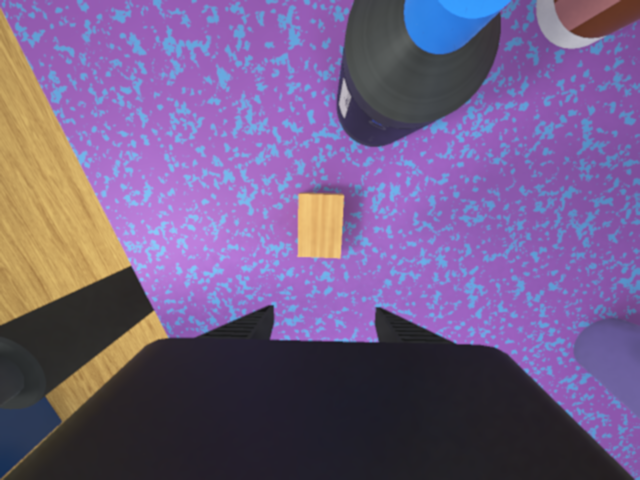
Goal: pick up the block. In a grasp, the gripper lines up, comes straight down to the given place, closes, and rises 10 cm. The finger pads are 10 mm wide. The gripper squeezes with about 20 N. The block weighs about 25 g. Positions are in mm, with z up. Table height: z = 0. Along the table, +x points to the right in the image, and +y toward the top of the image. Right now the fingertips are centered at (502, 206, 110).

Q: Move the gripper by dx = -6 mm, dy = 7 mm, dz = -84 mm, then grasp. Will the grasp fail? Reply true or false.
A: true

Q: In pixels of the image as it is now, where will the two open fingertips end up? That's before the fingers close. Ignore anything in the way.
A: (285, 254) and (349, 255)

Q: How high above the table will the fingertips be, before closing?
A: 26 mm
